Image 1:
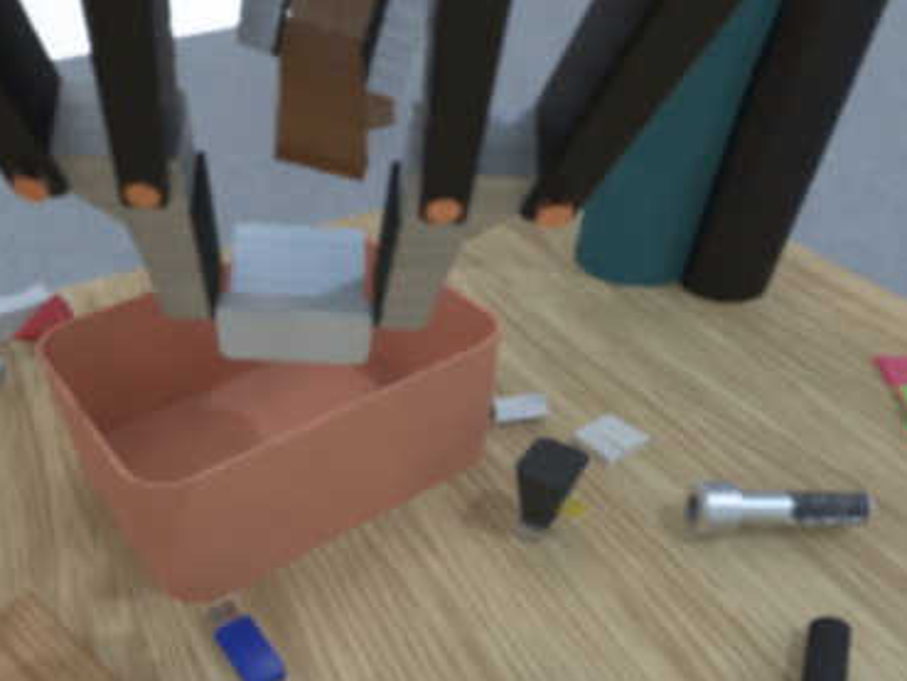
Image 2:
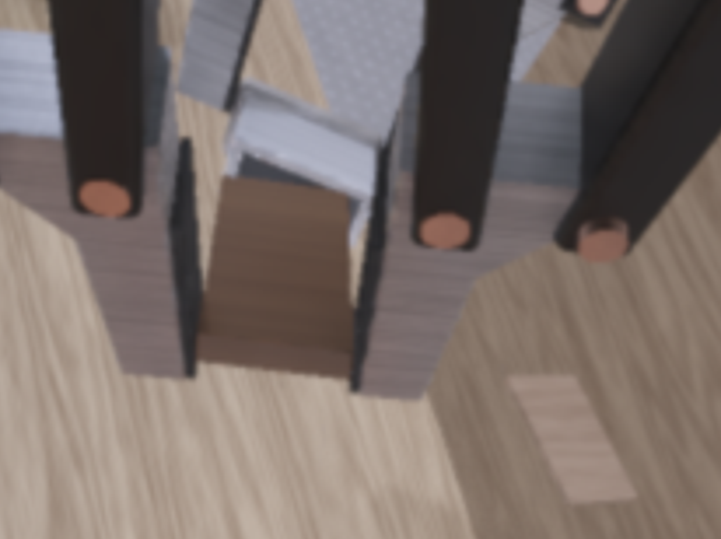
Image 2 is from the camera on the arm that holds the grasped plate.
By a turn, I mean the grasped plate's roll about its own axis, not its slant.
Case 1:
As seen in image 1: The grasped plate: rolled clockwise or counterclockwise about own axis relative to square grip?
counterclockwise
